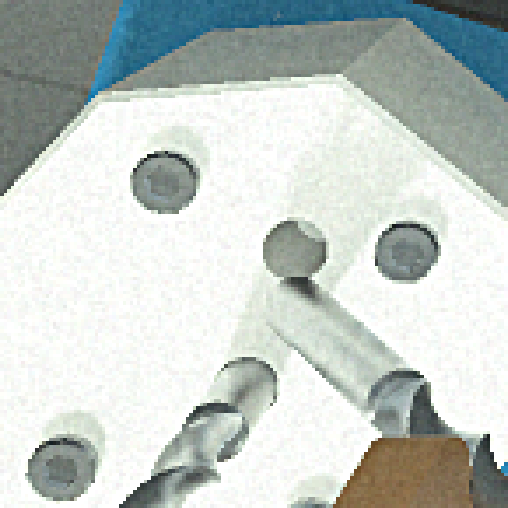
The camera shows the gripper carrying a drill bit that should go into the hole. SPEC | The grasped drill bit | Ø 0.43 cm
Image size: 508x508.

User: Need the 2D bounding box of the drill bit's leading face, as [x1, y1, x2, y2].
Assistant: [268, 280, 316, 326]
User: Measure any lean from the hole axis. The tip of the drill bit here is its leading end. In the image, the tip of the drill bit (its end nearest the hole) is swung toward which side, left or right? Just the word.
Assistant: left
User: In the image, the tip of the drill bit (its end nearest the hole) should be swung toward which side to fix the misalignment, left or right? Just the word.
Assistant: right
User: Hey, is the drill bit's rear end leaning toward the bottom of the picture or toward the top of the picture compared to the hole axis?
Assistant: Down
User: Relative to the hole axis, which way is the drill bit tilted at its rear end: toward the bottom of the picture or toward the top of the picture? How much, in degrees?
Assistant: 3.3° down
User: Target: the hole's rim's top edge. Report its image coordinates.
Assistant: [294, 218]
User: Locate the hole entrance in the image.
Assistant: [295, 249]
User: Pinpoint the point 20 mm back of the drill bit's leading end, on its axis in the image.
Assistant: [379, 383]
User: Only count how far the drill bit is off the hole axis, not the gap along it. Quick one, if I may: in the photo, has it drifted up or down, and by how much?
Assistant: Down, 4 mm
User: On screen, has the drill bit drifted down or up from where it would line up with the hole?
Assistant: Down
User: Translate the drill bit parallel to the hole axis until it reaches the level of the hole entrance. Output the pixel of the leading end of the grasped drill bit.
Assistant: [295, 300]
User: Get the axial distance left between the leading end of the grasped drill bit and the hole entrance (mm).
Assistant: 1
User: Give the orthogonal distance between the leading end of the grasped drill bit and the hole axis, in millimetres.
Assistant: 4
